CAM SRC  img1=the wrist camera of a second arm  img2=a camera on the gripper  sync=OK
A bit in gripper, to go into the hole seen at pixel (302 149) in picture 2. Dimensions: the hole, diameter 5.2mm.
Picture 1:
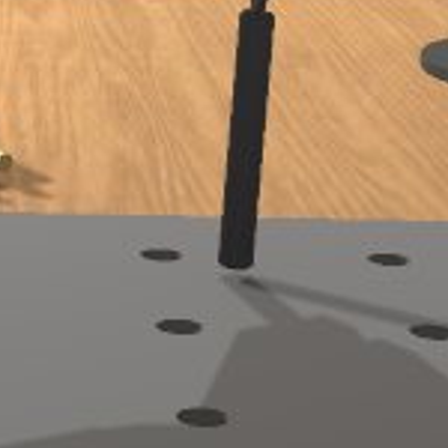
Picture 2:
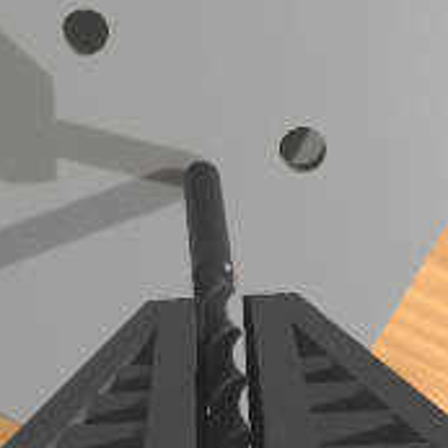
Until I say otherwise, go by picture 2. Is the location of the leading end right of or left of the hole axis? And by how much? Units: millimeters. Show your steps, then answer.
Leading end at (201,177), hole at (302,149)
Gap along the axis ≈ 1.2 mm
Pushed straight in, it lands at (201,175)
Its miss has a component of 101.0 px left
Scale that way ≈ 9.14 px/mm
Offset = 101.0 / 9.14 = 11.1 mm
So: Left, 11.1 mm
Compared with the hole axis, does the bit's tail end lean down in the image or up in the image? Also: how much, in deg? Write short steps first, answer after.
Leading end at (201,177)
50 mm back along its center line: (224,368)
If it were straight, that would be at (211,321)
The difference has a component of 47.6 px down in the image
At about 11.09 px/mm, that's 47.6 / 11.09 = 4.3 mm
Its tail end leans asin(4.3 / 50) = 5° that way, so its leading end points up in the image
So: Down, 5°
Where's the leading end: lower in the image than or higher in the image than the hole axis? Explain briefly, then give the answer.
Leading end at (201,177), hole at (302,149)
Gap along the axis ≈ 1.2 mm
Pushed straight in, it lands at (201,175)
Its miss has a component of 25.4 px down in the image
Scale that way ≈ 8.87 px/mm
Offset = 25.4 / 8.87 = 2.9 mm
So: Lower
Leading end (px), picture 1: (235,266)
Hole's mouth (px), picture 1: (161,255)
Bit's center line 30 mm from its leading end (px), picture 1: (257,8)
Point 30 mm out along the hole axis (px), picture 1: (168,6)
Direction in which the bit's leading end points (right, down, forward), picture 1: [-0.08, 1.00, 0.05]
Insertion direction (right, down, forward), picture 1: [-0.01, 0.99, 0.11]
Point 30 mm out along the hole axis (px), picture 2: (322,223)
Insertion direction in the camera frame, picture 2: [0.01, -0.22, 0.98]
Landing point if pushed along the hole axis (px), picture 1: (234,276)
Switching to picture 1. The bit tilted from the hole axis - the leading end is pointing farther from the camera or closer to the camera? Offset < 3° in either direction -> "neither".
Closer
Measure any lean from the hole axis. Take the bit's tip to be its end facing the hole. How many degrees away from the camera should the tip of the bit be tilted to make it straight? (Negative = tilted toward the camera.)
4°
